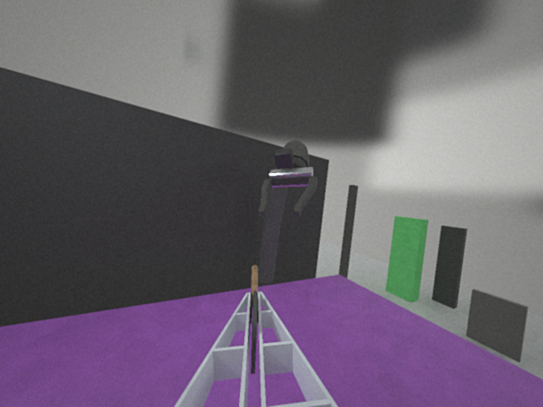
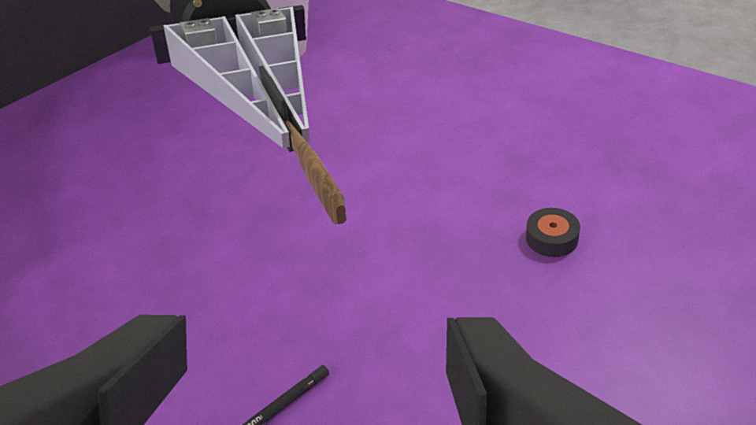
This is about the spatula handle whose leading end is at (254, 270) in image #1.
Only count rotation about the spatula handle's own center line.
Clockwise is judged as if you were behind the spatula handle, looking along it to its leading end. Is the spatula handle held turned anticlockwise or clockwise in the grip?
clockwise

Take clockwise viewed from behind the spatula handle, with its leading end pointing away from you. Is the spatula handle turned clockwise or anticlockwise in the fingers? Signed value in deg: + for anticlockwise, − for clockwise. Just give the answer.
-4
